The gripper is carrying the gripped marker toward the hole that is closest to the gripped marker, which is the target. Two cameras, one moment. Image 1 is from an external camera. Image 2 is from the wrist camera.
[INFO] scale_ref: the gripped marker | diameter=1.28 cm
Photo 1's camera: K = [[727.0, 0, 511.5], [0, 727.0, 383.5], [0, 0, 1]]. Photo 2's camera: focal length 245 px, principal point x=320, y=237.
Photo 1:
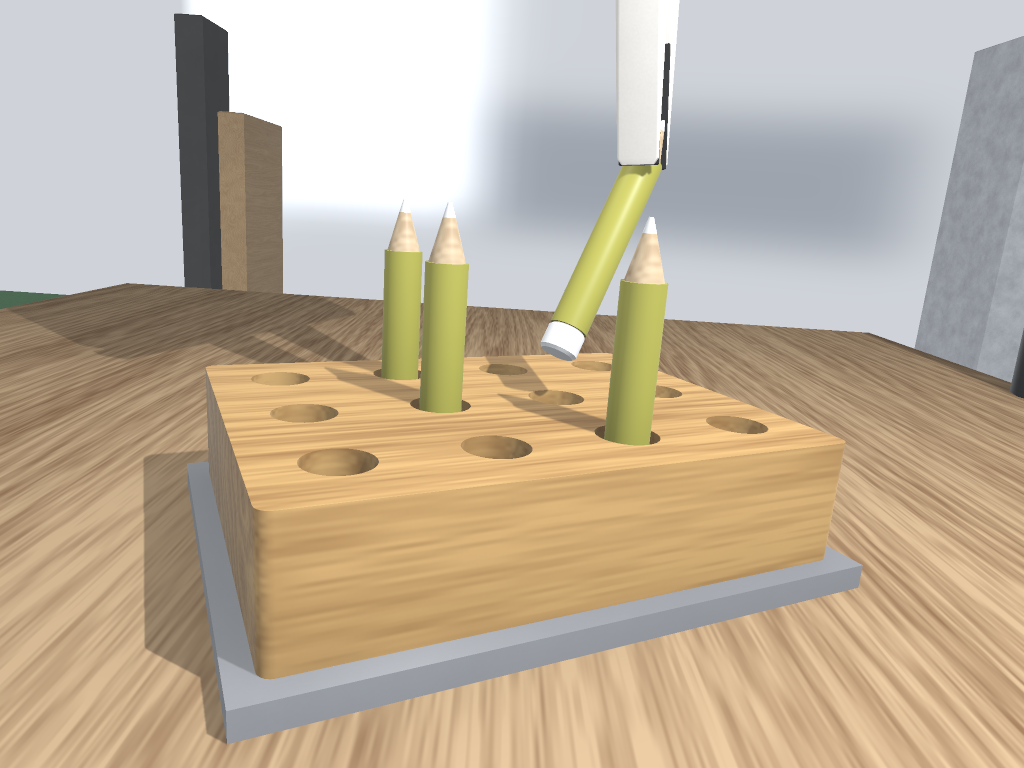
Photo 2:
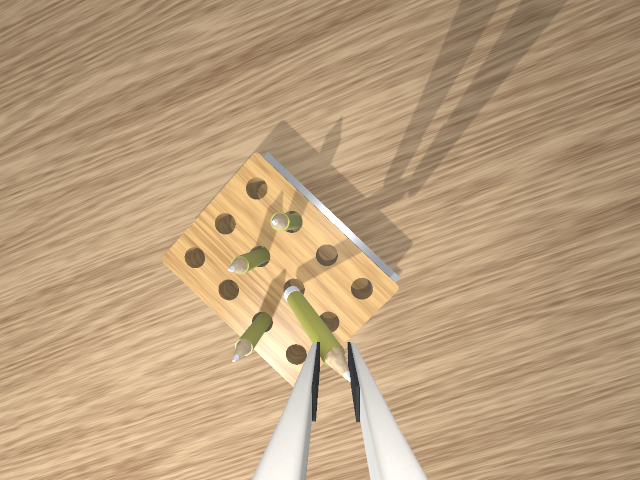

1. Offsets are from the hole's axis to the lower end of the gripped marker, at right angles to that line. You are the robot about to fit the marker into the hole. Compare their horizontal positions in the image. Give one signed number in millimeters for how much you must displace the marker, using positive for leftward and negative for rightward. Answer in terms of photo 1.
-1.0 mm
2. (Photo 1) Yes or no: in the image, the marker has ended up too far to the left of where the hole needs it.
Yes
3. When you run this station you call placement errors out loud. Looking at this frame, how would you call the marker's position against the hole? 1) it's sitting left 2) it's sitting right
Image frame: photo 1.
1
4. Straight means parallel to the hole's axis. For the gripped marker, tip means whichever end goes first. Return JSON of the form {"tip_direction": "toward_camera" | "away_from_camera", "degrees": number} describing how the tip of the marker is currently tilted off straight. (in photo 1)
{"tip_direction": "toward_camera", "degrees": 25}
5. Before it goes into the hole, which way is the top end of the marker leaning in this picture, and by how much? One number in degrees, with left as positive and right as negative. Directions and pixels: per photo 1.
-19°
